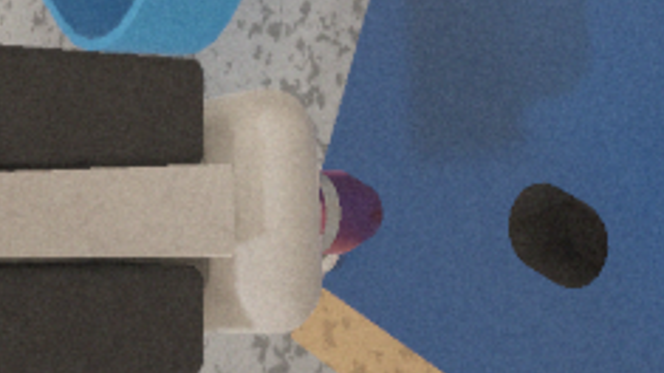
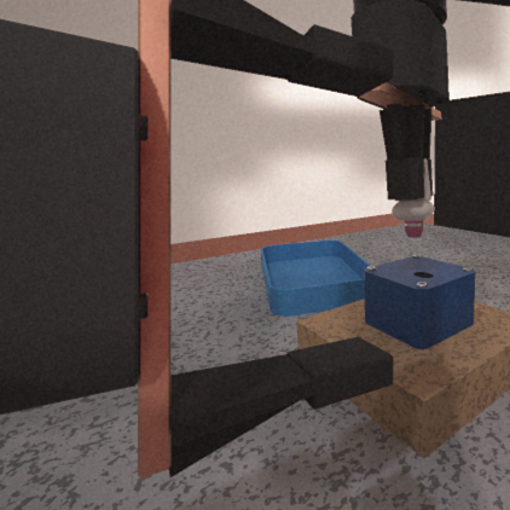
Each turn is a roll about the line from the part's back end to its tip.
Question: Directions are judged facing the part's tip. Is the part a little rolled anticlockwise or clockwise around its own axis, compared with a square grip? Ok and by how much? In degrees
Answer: 3° clockwise
